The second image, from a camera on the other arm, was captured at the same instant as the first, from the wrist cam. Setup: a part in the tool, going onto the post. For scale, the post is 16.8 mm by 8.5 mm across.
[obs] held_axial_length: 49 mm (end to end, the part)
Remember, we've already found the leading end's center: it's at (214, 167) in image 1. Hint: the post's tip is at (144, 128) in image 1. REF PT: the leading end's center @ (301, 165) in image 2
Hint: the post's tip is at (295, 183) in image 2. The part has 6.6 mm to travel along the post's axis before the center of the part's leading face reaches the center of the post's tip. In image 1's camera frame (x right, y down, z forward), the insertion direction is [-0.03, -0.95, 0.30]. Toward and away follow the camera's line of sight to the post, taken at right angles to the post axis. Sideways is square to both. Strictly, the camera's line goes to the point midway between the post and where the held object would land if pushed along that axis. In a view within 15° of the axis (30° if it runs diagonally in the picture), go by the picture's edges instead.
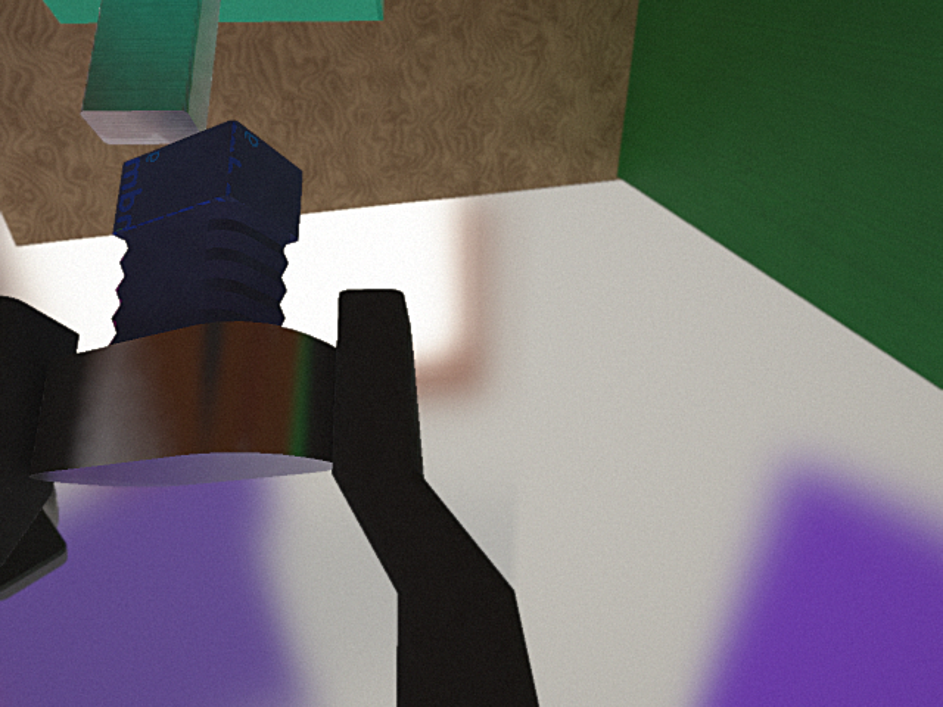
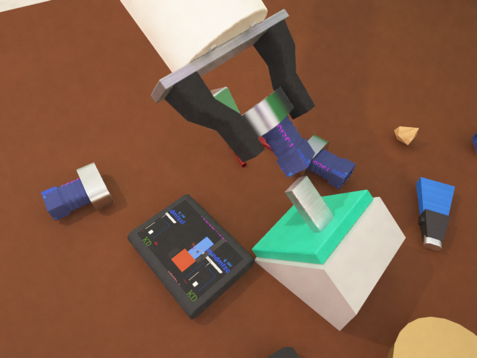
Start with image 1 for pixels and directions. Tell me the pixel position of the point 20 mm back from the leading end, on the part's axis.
(203, 280)

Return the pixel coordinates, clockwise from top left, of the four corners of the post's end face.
(77, 111), (186, 110), (206, 143), (106, 144)

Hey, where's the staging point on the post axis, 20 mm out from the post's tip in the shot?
(128, 238)

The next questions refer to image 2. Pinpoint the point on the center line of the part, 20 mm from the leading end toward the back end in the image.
(284, 140)

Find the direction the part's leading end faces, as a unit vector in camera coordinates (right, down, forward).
[0.58, 0.80, 0.18]

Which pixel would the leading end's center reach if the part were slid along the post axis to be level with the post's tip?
(307, 173)

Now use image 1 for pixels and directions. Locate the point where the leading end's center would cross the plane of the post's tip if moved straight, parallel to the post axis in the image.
(218, 132)

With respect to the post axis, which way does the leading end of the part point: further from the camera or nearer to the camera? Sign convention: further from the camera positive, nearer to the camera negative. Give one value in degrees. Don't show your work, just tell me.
0

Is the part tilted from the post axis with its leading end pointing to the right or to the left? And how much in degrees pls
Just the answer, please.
0°

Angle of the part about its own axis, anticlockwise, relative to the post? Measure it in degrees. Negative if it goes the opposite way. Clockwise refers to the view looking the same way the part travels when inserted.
+26

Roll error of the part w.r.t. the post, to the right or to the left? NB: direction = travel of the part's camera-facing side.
Left

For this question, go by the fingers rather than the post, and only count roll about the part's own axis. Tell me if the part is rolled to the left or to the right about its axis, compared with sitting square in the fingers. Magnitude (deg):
Left, 26°
